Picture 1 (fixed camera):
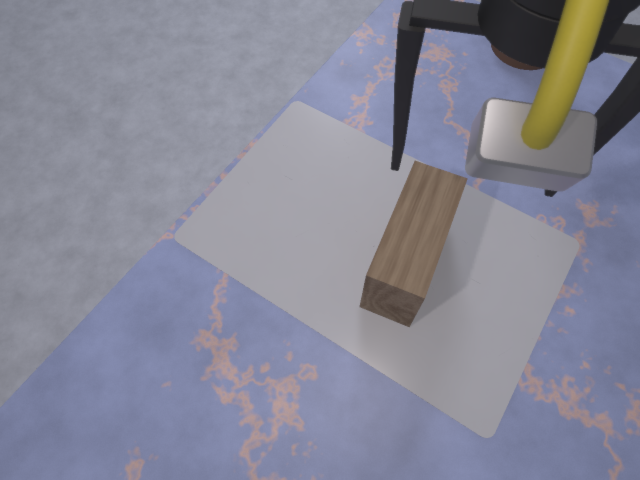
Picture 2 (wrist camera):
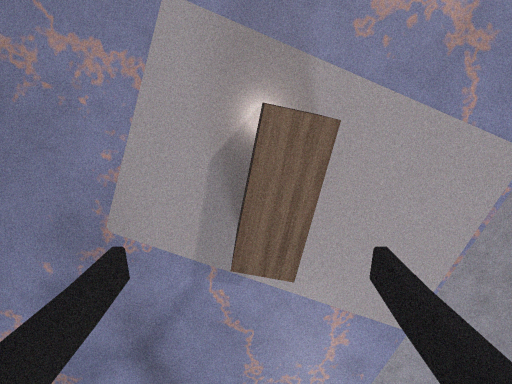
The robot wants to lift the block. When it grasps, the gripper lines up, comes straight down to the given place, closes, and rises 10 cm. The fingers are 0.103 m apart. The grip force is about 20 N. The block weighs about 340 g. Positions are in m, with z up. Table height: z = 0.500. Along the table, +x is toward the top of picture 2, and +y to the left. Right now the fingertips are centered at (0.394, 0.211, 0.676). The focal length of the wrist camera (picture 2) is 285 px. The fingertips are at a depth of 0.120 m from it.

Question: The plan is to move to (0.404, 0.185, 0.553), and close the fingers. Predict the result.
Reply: It's held firmly, and lifts cleanly.

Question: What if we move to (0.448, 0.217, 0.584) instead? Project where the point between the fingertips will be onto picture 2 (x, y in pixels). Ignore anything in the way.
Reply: (244, 119)

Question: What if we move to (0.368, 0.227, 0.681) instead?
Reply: (212, 321)

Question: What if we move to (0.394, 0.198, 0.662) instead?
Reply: (278, 246)

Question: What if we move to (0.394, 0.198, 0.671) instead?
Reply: (278, 257)

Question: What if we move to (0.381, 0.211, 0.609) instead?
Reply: (252, 225)

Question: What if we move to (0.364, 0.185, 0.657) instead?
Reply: (300, 294)

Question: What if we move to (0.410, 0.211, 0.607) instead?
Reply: (251, 181)

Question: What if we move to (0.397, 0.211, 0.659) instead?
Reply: (250, 239)
